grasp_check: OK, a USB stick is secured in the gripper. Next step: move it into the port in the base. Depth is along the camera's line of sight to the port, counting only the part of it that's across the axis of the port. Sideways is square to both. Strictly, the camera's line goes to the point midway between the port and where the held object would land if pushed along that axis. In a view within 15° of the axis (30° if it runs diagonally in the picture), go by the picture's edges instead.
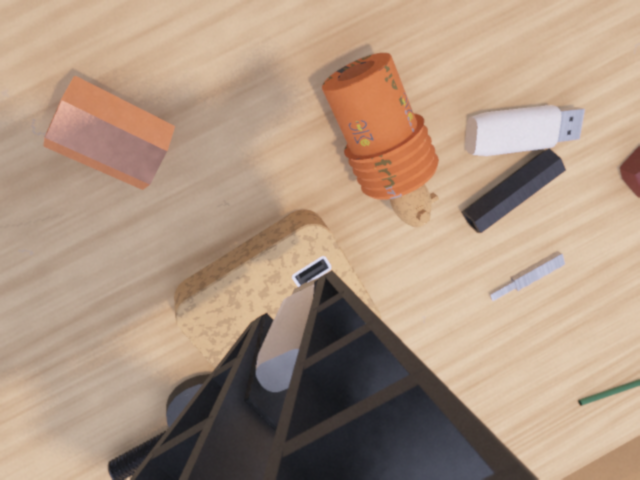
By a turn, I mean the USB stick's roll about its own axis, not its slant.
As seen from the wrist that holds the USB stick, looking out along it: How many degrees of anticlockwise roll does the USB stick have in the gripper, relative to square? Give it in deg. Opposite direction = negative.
-7
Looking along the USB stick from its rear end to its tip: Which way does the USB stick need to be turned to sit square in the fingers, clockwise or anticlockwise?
Anticlockwise
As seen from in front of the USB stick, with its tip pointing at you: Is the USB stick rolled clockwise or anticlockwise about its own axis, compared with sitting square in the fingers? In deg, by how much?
7° anticlockwise
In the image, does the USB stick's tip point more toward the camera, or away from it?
Away
